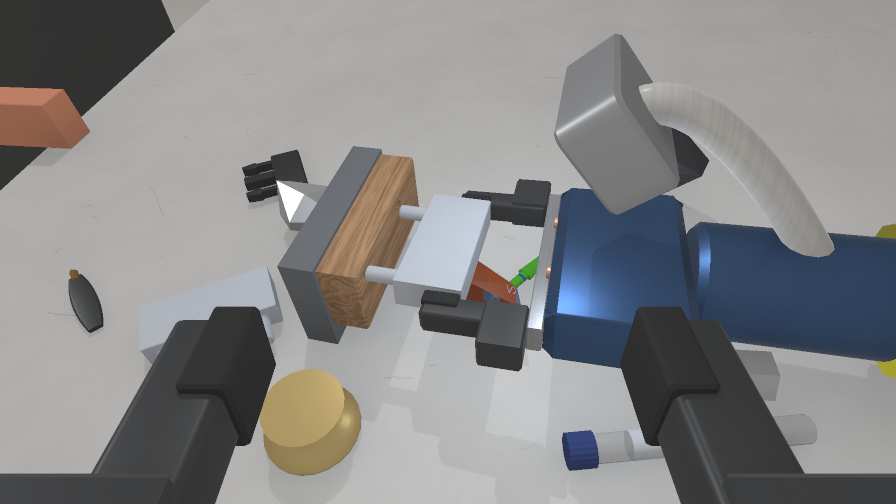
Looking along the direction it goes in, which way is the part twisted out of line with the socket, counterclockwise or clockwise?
It's twisted 6° clockwise out of line.

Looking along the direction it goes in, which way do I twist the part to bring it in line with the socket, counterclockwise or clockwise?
Twist it 6° counterclockwise.

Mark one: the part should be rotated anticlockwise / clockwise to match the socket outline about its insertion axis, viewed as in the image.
anticlockwise
